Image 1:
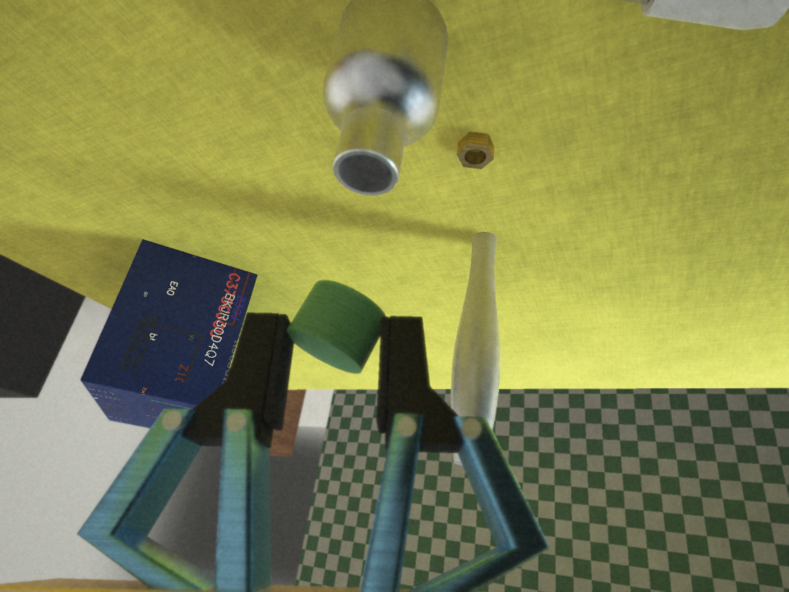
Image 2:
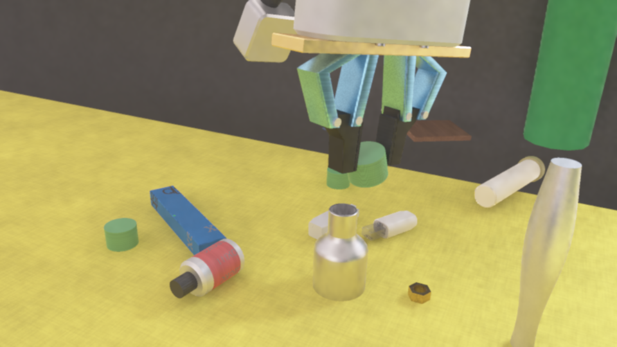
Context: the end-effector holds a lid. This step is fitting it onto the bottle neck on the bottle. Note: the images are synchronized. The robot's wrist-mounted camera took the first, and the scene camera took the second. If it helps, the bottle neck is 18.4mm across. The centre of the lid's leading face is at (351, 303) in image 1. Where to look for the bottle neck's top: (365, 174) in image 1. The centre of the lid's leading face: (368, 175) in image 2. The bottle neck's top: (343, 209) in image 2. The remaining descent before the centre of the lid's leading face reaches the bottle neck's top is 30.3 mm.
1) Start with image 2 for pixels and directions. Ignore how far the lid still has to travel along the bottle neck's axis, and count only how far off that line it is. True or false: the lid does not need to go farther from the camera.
False
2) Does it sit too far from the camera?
No.
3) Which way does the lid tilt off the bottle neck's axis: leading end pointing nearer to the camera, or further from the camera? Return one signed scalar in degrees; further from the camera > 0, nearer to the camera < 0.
14
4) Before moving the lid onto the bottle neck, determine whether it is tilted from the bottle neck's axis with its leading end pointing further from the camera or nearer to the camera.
further
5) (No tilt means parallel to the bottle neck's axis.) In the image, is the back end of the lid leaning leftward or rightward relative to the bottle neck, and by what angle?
Leftward, 11°
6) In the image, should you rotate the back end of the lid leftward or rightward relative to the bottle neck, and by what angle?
Rightward, 11°
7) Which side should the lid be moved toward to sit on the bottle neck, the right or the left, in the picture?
left
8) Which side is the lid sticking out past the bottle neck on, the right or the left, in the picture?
right
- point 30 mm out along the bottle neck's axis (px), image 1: (345, 267)
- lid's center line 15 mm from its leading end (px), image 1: (325, 348)
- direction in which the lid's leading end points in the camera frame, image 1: [0.43, -0.82, 0.38]
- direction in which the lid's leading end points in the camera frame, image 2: [0.20, 0.80, 0.57]
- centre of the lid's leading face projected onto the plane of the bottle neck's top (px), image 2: (364, 221)
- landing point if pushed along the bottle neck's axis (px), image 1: (368, 217)
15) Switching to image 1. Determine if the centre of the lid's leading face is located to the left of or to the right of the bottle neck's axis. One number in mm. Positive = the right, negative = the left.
3.3
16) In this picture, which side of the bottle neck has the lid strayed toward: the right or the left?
It has strayed toward the right.
